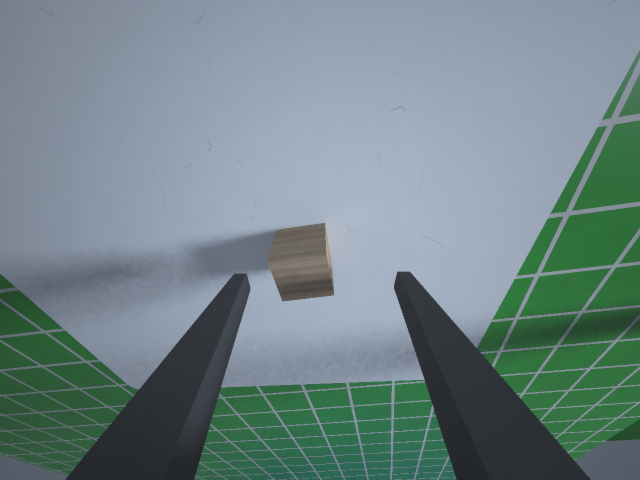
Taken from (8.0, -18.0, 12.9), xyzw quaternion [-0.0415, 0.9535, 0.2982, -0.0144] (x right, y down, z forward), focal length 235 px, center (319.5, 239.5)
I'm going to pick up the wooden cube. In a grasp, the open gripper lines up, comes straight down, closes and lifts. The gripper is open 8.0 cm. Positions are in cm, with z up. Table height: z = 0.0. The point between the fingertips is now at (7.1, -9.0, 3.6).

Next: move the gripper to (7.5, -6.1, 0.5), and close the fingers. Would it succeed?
No

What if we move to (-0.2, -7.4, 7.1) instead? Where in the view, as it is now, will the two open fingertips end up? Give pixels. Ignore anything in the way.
(387, 365) and (555, 364)

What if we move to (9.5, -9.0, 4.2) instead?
(199, 285) and (353, 283)
